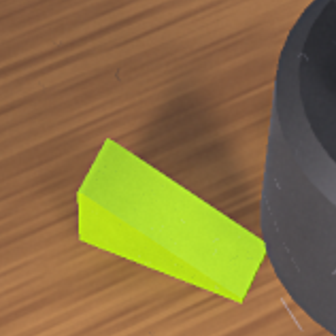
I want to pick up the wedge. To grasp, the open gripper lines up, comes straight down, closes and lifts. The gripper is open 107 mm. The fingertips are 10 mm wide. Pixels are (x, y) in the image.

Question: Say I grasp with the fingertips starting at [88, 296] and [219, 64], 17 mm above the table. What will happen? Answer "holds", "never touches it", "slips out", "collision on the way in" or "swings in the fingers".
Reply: holds
